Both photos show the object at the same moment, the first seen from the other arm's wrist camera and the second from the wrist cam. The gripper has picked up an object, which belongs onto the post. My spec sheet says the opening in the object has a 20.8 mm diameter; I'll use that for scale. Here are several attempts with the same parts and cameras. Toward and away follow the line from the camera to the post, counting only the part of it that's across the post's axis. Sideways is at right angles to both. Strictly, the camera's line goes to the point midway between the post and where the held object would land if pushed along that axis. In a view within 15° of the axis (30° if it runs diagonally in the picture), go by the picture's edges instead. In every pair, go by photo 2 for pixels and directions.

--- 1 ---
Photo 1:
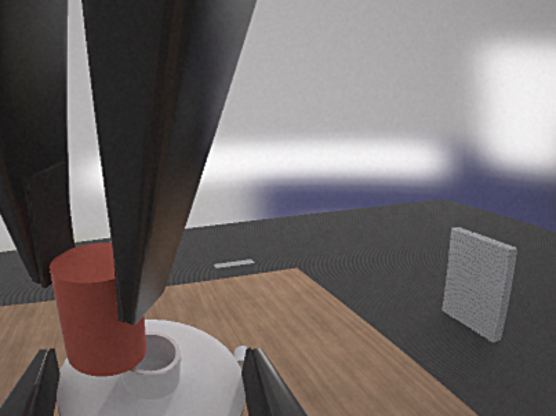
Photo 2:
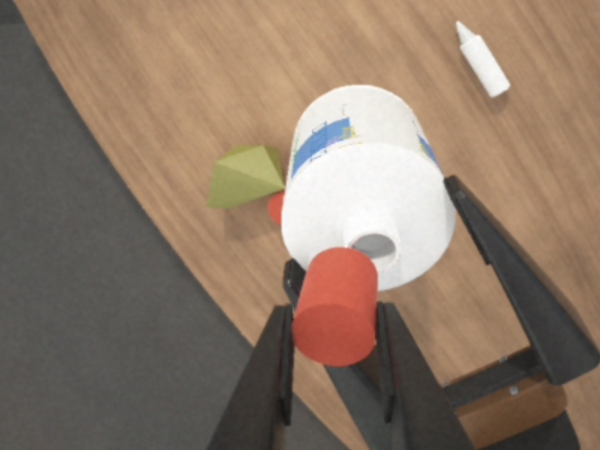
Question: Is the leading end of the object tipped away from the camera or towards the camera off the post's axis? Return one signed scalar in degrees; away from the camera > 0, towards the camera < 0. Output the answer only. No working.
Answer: 6

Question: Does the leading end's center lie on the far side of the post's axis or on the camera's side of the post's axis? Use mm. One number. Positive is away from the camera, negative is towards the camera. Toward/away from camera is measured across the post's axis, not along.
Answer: 8

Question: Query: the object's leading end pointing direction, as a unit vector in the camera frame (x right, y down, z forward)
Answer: [0.08, -0.42, 0.90]

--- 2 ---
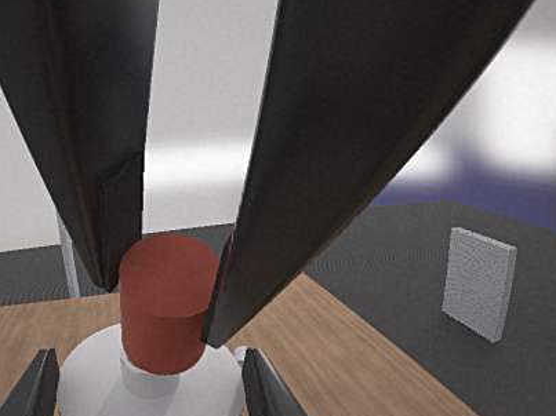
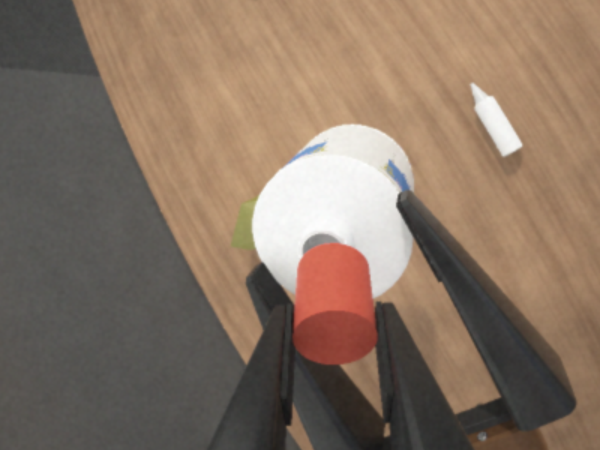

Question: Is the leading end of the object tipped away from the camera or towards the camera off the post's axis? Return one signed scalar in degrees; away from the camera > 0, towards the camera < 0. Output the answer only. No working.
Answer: -9

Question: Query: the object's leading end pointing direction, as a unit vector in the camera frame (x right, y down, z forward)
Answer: [-0.04, -0.52, 0.85]

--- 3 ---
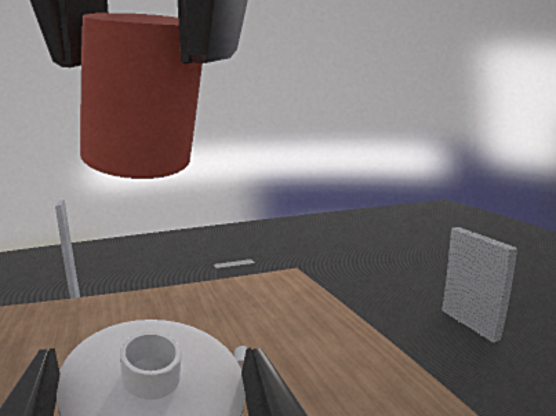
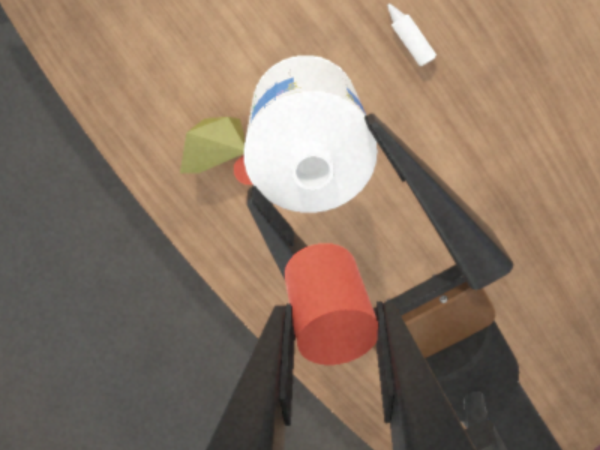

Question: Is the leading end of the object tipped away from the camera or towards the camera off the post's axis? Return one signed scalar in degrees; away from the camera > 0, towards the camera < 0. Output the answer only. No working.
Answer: -1

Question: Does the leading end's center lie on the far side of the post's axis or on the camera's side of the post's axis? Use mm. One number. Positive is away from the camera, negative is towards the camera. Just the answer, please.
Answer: 4

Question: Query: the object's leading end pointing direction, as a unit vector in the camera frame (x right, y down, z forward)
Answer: [-0.22, -0.52, 0.83]

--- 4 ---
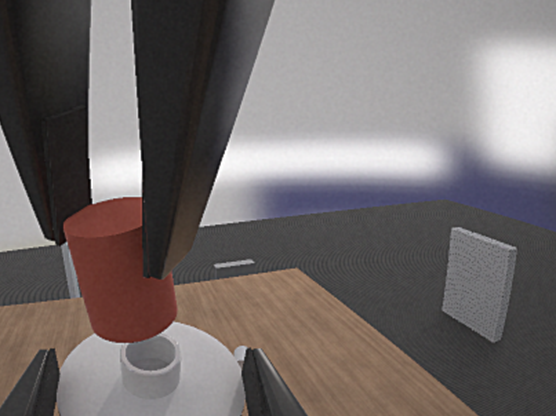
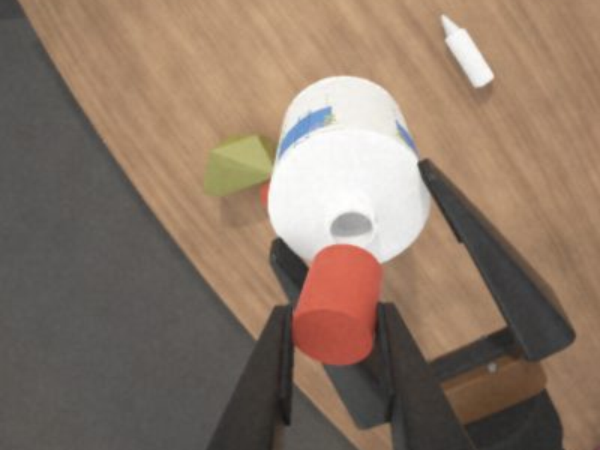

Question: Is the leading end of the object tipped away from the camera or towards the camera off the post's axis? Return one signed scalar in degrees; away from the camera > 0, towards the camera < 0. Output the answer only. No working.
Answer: 1

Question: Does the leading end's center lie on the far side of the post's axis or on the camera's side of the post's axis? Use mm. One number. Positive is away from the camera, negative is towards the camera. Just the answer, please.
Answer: 5

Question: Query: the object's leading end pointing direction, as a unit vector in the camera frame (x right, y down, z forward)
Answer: [0.15, -0.51, 0.85]
